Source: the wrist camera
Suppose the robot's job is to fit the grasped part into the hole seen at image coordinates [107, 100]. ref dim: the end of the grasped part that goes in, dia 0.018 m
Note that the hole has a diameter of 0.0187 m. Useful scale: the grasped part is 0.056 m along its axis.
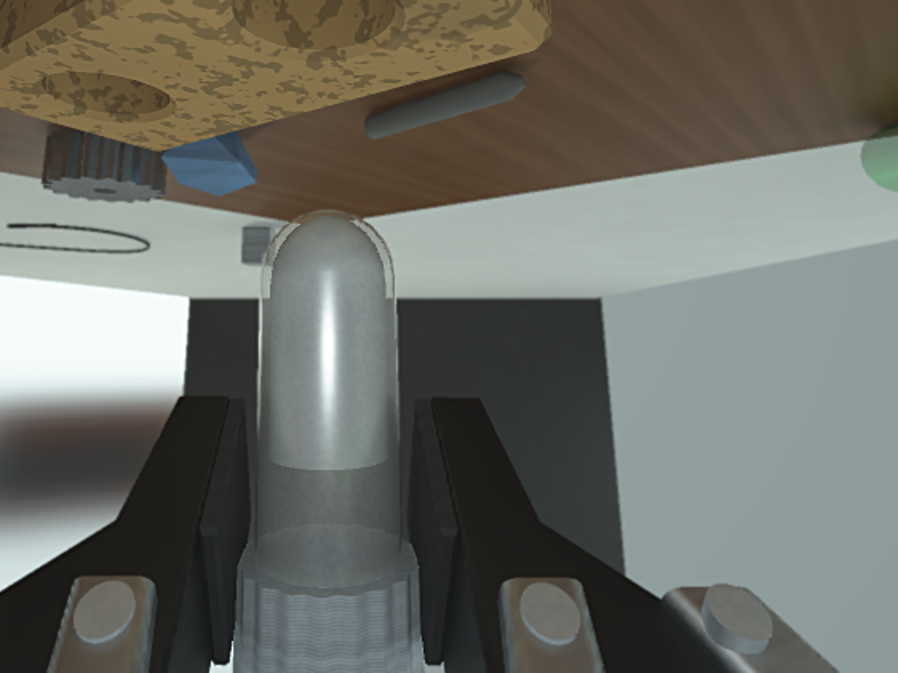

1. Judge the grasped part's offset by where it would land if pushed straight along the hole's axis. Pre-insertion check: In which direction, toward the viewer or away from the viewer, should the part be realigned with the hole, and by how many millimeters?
Away from the viewer, 14.5 mm
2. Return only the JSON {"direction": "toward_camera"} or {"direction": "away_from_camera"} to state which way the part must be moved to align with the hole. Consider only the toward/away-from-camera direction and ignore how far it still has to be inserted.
{"direction": "away_from_camera"}
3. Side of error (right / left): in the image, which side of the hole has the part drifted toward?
Right
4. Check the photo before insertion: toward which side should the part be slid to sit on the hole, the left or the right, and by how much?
The left, 32.2 mm
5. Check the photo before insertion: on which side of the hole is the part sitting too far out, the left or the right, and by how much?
The right, 32.2 mm
